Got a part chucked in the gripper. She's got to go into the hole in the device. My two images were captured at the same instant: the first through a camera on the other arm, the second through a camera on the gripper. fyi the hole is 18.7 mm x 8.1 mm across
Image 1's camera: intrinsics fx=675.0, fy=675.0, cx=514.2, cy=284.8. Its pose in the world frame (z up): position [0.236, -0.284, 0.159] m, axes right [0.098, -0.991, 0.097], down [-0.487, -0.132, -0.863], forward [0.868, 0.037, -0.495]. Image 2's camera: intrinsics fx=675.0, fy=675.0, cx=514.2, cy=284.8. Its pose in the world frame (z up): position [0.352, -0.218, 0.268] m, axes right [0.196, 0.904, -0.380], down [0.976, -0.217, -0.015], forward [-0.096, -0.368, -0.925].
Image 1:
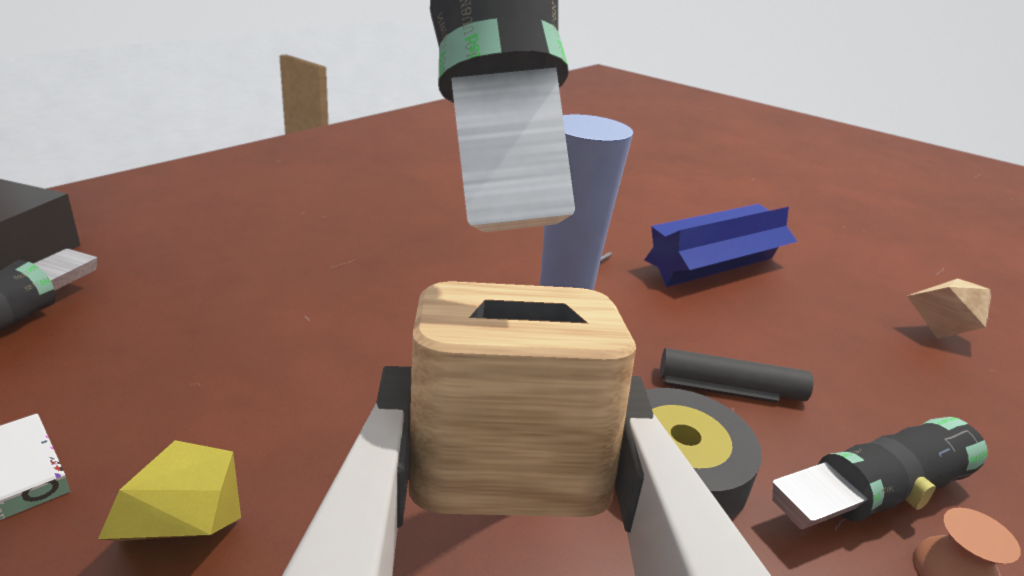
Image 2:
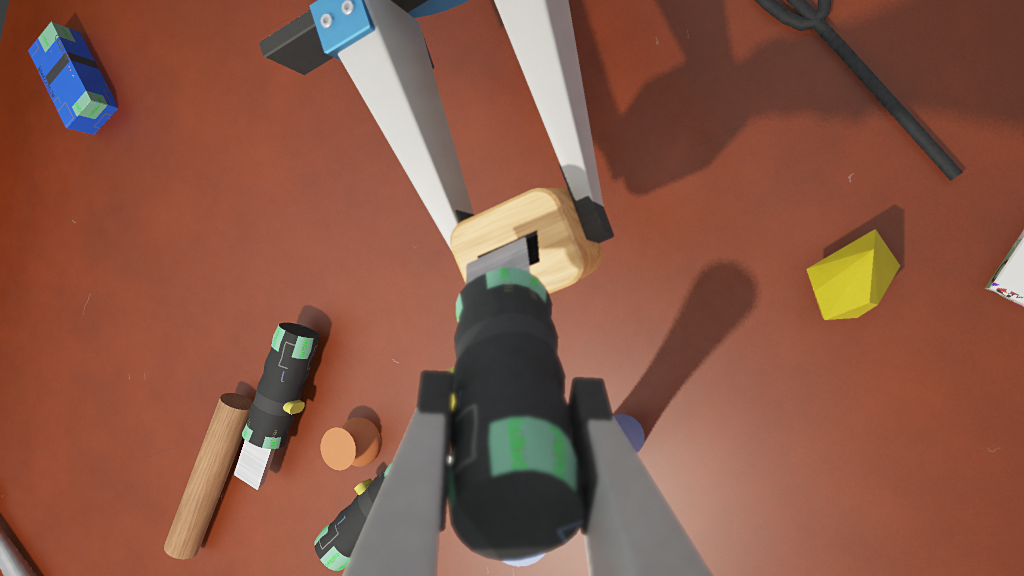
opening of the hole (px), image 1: [527, 310]
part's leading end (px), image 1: [521, 224]
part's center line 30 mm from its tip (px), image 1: [498, 38]
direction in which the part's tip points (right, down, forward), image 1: [0.12, 0.98, -0.13]
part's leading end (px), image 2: [501, 259]
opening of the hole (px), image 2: [512, 257]
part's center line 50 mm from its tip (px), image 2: [509, 388]
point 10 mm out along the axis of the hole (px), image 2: [499, 261]
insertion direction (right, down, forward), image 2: [0.31, -0.14, 0.94]
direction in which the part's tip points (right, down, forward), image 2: [-0.05, -0.50, 0.87]
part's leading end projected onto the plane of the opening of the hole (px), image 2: [518, 254]
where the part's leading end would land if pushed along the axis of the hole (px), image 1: [513, 310]
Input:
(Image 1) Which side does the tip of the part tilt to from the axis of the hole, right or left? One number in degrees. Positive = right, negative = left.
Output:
12
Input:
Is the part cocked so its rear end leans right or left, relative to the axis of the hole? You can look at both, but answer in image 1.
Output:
left
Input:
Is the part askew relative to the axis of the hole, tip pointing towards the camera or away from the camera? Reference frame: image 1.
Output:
towards
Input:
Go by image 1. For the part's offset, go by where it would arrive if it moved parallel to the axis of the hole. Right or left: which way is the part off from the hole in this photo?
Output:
It's off to the left.
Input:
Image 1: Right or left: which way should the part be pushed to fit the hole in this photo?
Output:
It should be pushed to the right.
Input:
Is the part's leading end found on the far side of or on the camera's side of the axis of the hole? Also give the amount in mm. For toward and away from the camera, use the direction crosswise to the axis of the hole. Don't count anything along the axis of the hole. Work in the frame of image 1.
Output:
camera's side, 0.3 mm
